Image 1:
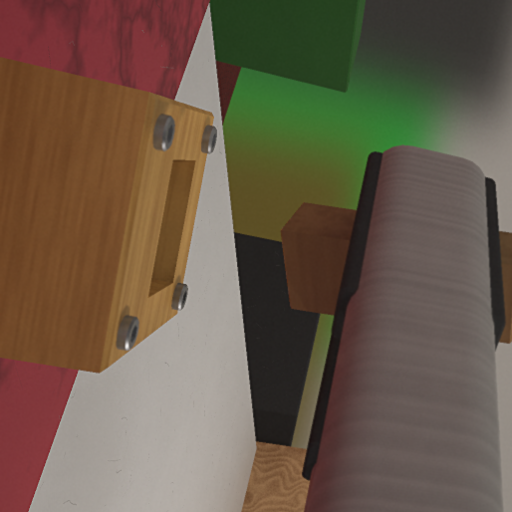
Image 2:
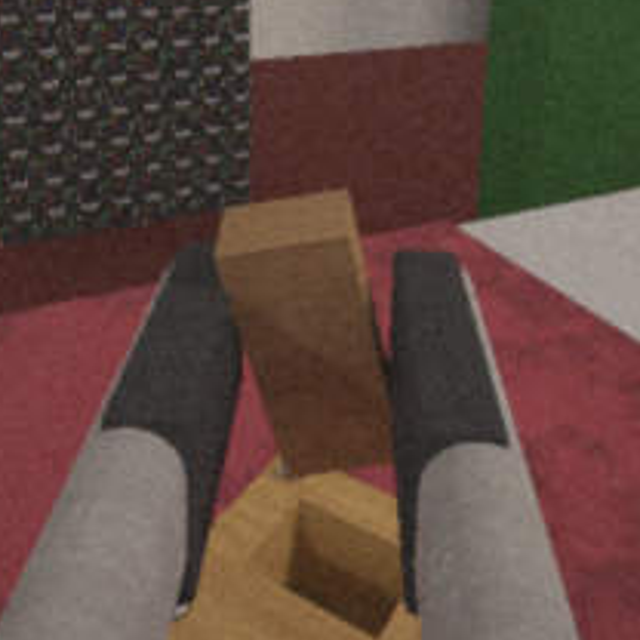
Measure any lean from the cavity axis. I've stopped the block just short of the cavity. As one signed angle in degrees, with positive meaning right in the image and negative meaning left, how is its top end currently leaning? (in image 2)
-13°

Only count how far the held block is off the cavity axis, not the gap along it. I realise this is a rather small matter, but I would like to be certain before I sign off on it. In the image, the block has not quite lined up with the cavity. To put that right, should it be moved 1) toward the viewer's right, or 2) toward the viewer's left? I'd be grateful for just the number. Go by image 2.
2

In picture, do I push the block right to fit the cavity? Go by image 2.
No

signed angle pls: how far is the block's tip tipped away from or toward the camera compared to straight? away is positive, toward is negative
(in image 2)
+13°

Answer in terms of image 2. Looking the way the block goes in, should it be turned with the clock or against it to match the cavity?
With it

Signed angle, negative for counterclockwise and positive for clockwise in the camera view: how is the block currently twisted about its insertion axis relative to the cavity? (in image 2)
-29°

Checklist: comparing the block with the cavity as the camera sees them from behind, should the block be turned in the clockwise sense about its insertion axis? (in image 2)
Yes
